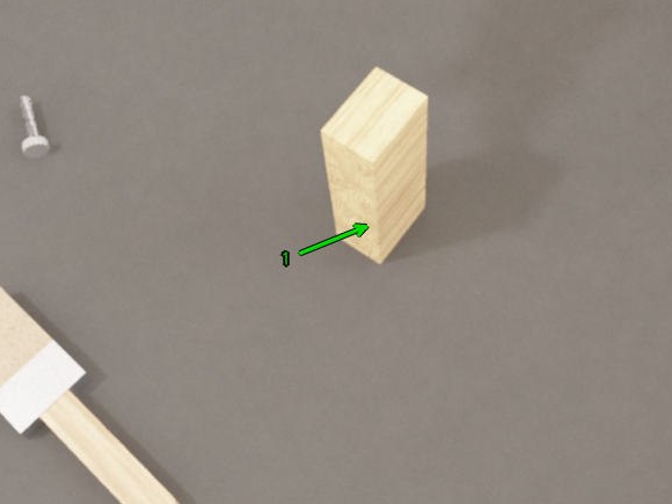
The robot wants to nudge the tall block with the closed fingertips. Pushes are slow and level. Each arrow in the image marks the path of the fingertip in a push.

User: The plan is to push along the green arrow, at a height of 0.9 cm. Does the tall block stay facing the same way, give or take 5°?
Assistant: Yes
